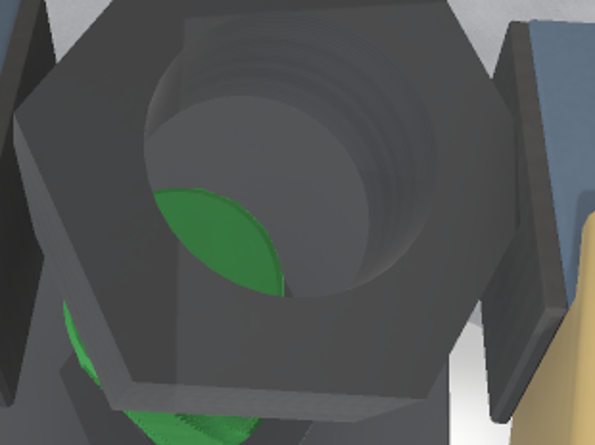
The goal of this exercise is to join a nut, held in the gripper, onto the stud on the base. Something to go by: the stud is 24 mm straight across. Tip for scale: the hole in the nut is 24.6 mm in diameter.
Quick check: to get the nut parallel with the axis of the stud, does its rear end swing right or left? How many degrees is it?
left, 11°
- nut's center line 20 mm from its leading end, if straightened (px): (249, 143)
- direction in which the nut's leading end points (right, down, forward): [-0.28, 0.38, 0.88]
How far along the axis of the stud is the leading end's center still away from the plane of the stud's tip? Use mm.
Unclear when looking along the axis: roughly 3 to 16 mm. A side view would help.
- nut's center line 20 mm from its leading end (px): (295, 148)
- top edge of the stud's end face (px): (181, 191)
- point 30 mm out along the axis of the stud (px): (150, 210)
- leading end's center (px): (249, 212)
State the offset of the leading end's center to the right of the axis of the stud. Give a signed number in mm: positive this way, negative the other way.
7.7
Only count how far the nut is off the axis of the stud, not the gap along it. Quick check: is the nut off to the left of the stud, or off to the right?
It's off to the right.
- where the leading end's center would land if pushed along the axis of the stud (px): (249, 242)
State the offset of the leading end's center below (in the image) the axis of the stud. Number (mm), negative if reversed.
-5.3
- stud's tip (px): (174, 290)
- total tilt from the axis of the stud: 11°
